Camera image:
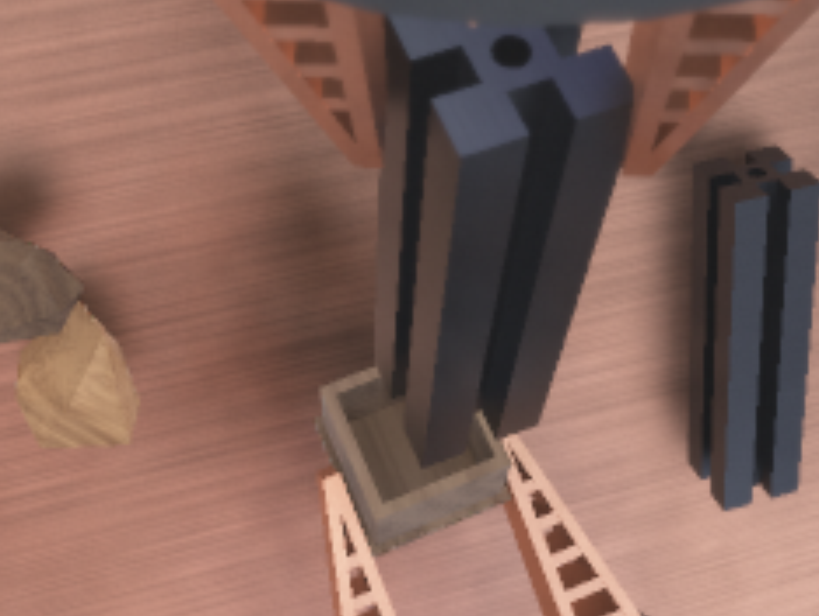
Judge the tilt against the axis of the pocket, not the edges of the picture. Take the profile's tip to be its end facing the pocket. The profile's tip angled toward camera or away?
toward
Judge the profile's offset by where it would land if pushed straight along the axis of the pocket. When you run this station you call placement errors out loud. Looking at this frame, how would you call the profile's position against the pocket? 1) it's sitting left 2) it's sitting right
2
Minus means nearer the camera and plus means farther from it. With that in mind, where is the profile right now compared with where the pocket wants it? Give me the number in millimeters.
+1 mm
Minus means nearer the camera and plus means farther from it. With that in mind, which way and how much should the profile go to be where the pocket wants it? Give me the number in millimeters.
-1 mm
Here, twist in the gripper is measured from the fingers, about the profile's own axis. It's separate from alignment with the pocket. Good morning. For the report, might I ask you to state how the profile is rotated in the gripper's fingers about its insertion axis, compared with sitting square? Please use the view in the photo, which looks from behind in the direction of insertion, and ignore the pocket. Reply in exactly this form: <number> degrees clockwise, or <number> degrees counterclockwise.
26 degrees counterclockwise
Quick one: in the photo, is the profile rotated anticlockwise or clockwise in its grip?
It's rotated anticlockwise in its grip.
